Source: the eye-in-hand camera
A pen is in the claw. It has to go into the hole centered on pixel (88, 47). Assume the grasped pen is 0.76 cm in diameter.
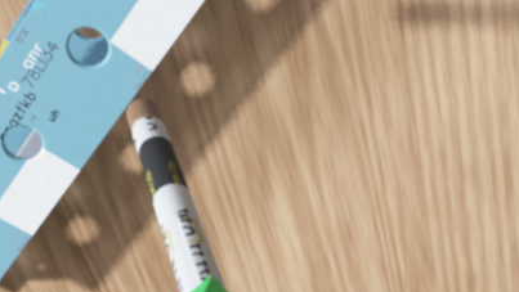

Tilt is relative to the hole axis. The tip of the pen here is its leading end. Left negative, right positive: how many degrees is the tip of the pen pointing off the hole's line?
-7.6°
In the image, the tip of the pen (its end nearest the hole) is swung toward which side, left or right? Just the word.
left
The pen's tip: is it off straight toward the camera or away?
Toward, by 4.6°.
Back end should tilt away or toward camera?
toward
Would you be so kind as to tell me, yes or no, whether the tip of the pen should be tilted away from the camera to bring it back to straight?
Yes
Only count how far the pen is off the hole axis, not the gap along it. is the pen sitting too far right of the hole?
yes
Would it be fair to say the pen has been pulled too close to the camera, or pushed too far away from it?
pushed
